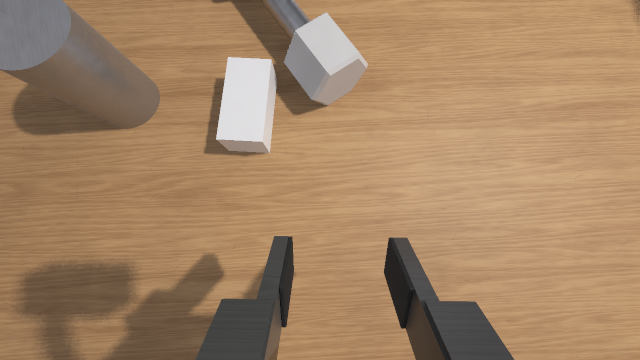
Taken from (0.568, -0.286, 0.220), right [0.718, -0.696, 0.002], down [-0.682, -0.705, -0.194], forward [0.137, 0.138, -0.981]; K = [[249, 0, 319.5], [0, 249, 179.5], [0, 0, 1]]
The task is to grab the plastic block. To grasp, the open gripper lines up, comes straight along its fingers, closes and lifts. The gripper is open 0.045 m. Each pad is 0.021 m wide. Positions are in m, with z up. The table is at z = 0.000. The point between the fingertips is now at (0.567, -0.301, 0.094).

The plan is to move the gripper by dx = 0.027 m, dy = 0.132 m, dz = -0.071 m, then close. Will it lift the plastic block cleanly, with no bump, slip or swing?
Yes

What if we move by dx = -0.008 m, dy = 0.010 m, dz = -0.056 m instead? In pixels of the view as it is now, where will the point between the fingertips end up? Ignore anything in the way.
(315, 243)

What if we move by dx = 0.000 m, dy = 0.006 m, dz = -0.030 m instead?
(329, 242)

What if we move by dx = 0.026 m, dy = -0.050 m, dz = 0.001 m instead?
(456, 294)

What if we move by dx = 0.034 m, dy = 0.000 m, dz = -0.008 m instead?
(383, 207)

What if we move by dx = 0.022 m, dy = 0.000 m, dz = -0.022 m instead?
(363, 223)

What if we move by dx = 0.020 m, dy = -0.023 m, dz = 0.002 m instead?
(404, 260)

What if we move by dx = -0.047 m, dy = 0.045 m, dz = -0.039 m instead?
(233, 249)
